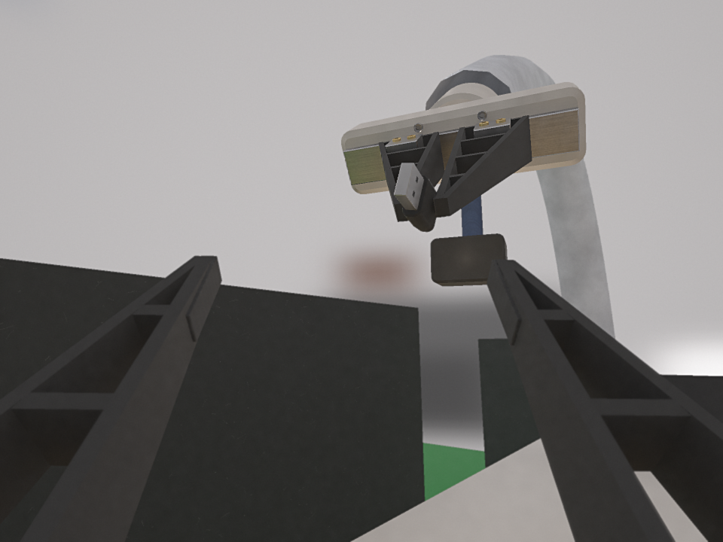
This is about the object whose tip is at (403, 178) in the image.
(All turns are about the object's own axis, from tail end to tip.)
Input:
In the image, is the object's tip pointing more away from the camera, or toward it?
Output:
toward
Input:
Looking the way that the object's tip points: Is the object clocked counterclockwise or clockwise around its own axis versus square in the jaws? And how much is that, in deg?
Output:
12 degrees counterclockwise
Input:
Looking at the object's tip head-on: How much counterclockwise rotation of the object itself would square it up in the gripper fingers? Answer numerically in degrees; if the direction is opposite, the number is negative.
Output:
12
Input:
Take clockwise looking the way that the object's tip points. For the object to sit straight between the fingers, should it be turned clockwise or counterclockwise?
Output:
clockwise
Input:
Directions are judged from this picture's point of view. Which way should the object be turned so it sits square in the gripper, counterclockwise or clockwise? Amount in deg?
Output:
12 degrees counterclockwise
